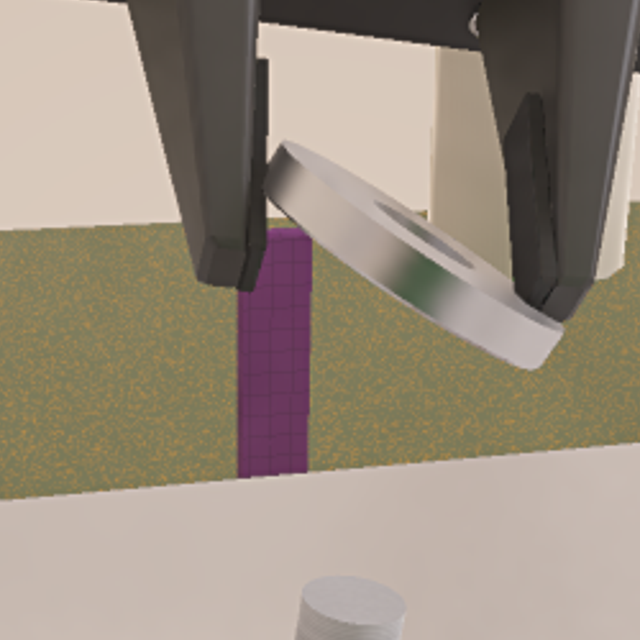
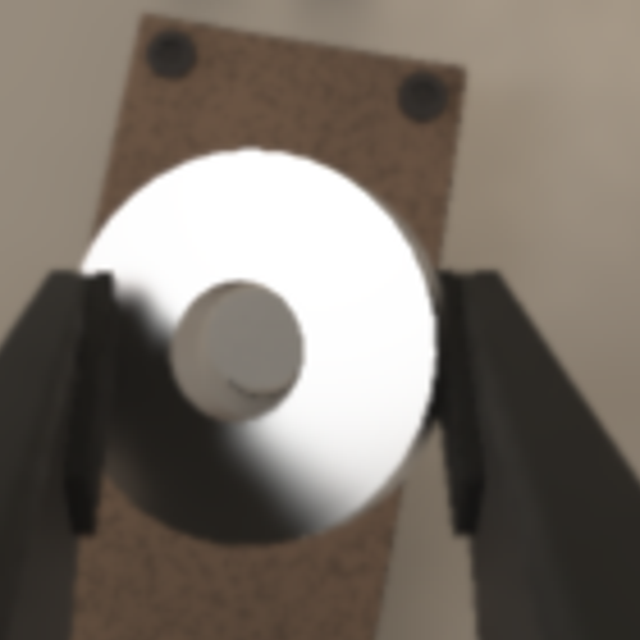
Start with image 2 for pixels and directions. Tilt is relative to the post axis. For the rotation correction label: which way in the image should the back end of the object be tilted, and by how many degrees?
Right, 24.9°
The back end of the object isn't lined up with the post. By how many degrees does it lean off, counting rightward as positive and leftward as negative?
-24.9°
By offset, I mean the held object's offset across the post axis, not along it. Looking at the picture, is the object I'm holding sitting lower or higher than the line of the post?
lower
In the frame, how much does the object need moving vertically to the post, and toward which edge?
2.6 mm, toward the top edge
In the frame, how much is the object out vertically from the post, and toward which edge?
2.6 mm, toward the bottom edge
